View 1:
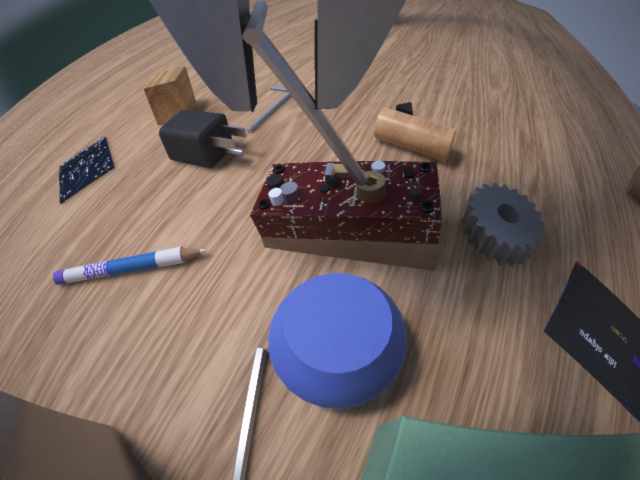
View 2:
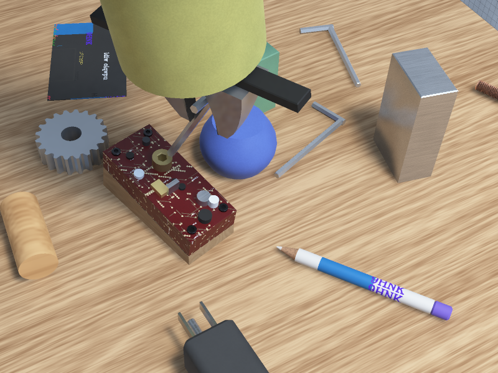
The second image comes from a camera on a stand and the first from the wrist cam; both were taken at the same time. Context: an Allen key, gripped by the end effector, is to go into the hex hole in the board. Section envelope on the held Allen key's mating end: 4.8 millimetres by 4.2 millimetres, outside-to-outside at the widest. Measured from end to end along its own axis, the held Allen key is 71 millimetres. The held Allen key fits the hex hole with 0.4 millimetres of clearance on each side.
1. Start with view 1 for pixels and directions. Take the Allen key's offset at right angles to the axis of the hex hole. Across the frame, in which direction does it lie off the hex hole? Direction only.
left

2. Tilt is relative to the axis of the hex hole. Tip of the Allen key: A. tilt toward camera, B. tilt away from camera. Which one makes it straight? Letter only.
A

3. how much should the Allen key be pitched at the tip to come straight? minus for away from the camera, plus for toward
+9°

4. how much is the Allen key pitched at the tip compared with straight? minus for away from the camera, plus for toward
-9°

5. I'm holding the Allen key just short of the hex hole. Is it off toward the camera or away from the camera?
It's off toward the camera.

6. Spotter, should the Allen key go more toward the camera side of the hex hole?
No

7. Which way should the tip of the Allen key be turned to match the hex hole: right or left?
Left
